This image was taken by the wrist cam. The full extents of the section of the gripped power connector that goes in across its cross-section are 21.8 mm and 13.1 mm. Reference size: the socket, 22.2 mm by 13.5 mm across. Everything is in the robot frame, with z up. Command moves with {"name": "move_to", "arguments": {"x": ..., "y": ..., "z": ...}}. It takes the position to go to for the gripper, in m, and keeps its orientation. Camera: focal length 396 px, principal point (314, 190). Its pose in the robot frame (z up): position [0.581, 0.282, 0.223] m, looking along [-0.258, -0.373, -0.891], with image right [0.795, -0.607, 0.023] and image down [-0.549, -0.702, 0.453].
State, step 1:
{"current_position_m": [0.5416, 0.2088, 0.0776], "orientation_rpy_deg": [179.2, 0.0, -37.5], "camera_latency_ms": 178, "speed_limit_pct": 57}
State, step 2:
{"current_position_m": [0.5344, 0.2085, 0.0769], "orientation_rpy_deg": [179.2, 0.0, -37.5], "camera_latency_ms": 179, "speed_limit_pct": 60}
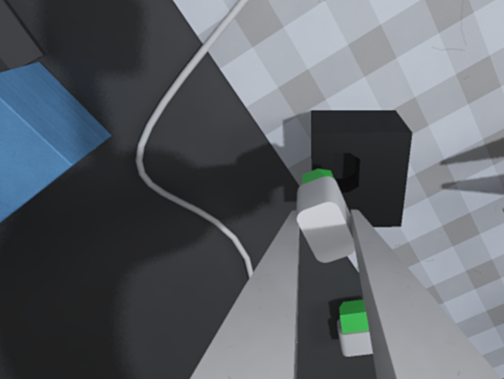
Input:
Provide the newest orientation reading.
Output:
[179.2, 0.0, -37.5]

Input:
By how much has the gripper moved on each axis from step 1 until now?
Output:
[-0.0072, -0.0003, -0.0007]

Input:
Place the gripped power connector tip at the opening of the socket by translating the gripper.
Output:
{"name": "move_to", "arguments": {"x": 0.5457, "y": 0.2039, "z": 0.0668}}

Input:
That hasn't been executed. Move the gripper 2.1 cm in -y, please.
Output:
{"name": "move_to", "arguments": {"x": 0.5344, "y": 0.1875, "z": 0.0769}}
